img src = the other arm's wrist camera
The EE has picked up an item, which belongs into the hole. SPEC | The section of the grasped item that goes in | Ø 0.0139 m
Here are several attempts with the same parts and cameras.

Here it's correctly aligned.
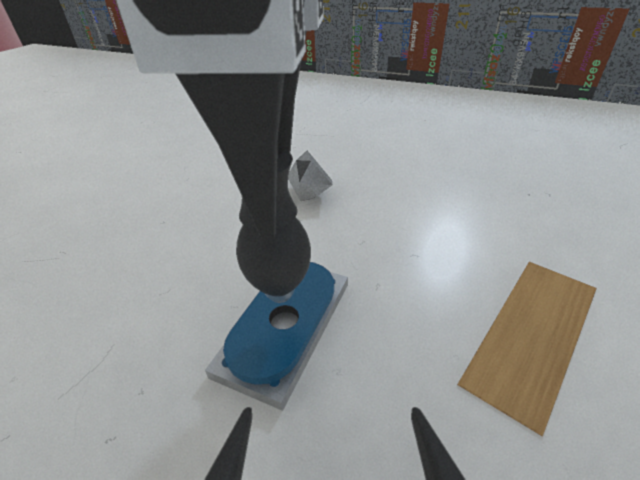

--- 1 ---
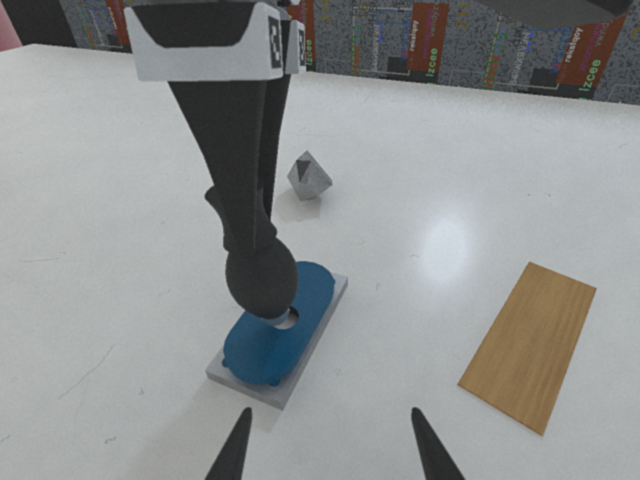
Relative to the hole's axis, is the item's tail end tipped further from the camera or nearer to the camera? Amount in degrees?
6.9° further

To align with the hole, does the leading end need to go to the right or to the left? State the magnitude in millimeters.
3.5 mm right

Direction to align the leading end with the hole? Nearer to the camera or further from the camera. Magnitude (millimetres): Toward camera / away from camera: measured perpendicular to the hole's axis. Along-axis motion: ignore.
3.8 mm further
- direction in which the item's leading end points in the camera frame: [0.17, 0.82, 0.55]

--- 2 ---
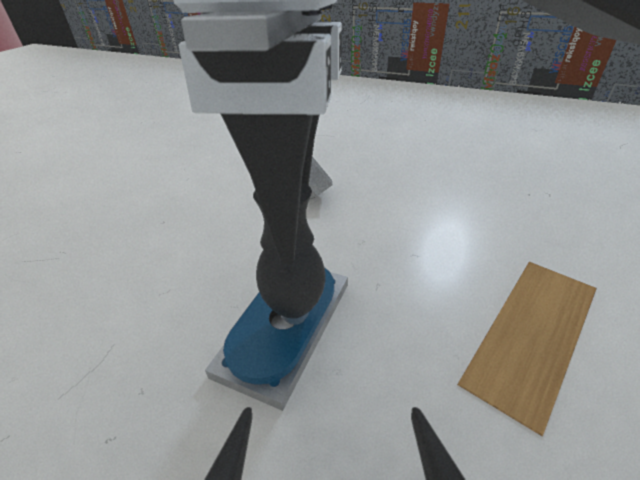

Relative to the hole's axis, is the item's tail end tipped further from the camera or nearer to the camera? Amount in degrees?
3.8° further

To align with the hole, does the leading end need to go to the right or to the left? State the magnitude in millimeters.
5.5 mm left

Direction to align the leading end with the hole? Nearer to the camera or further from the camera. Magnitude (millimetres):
1.4 mm further
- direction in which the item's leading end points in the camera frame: [0.03, 0.81, 0.58]

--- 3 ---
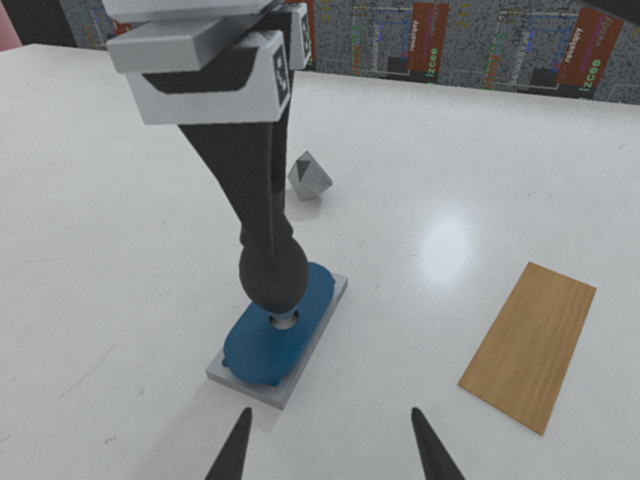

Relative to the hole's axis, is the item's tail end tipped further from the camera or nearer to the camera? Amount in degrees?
4.7° further

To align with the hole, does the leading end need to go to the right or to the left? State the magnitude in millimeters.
0.1 mm left

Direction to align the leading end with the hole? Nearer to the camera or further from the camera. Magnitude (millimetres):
0.0 mm
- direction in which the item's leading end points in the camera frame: [0.09, 0.81, 0.58]

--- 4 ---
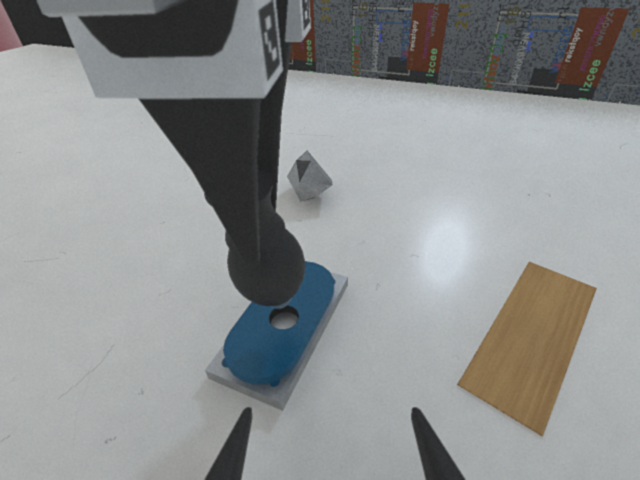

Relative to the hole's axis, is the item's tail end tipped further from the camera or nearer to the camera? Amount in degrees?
8.6° nearer

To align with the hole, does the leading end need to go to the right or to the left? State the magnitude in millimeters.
0.8 mm right

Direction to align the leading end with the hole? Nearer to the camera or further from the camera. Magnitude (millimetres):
2.1 mm further
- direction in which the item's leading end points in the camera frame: [0.11, 0.65, 0.75]

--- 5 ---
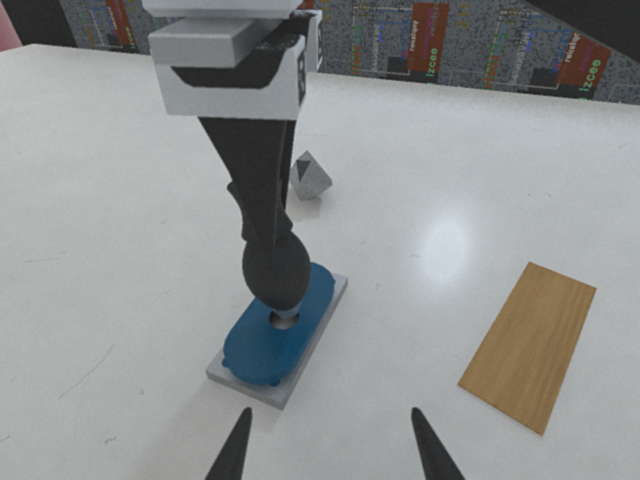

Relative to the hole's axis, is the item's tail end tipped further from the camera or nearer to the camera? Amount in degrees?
9.6° further

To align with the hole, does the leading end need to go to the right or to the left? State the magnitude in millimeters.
2.6 mm left

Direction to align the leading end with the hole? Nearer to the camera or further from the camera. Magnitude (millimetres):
1.3 mm nearer
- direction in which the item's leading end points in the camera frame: [0.15, 0.85, 0.51]

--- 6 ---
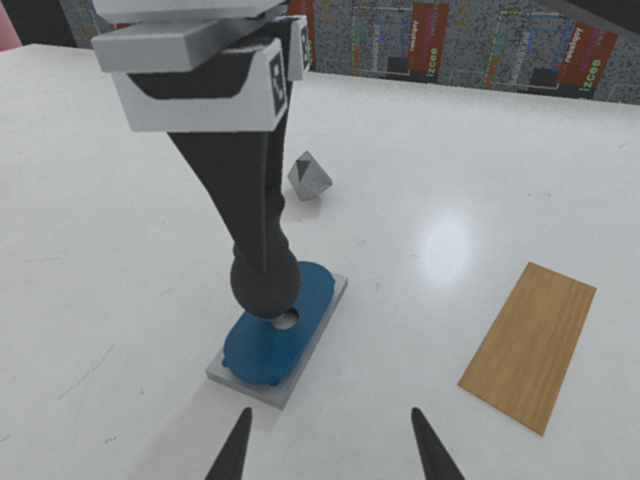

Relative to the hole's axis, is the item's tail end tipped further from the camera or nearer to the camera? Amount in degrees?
5.3° nearer

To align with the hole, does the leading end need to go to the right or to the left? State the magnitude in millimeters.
5.3 mm right

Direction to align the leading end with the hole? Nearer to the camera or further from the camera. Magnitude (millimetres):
1.5 mm nearer
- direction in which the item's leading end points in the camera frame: [0.01, 0.71, 0.70]

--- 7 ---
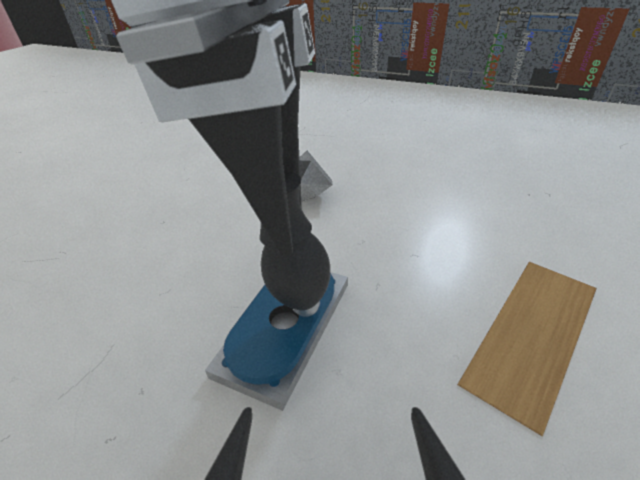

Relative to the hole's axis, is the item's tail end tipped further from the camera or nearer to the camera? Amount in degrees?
4.9° further

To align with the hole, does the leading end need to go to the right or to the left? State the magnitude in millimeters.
11.9 mm left

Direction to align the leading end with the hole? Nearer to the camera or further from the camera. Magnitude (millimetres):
0.6 mm nearer
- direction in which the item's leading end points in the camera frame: [0.18, 0.80, 0.58]
